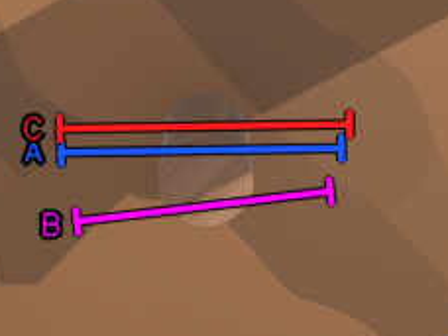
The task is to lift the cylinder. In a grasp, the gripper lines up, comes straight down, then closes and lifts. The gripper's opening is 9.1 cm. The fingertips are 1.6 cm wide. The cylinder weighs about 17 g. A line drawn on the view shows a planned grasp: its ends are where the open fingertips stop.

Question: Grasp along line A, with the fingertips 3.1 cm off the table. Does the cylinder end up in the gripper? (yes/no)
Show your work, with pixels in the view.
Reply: Open fingertips: [61, 152] and [341, 148]
Way in: clear.
The fingers overlap it by 0.8 cm from their tips.
Width at the pads: 2.9 cm
Once gripped, the pads press on it head-on.
Weight: about 17 g
Center of mass: [205, 157], 0.8 cm horizontally from the middle of where it's gripped
The pads can hold that.
Answer: yes
